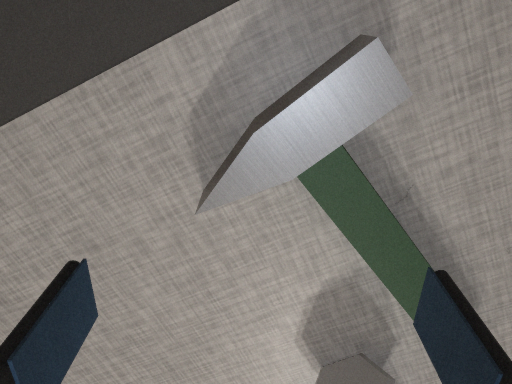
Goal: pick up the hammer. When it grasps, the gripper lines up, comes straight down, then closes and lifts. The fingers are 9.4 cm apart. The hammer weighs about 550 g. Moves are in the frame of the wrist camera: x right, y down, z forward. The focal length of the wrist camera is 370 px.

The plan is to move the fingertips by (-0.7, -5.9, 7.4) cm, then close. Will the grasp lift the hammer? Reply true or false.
false

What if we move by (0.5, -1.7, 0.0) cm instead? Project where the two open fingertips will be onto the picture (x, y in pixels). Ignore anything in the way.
(109, 227) and (436, 236)

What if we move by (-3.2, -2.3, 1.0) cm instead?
(5, 205) and (304, 212)

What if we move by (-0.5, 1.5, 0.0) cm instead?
(74, 338) and (401, 347)

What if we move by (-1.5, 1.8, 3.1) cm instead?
(89, 315) and (343, 322)
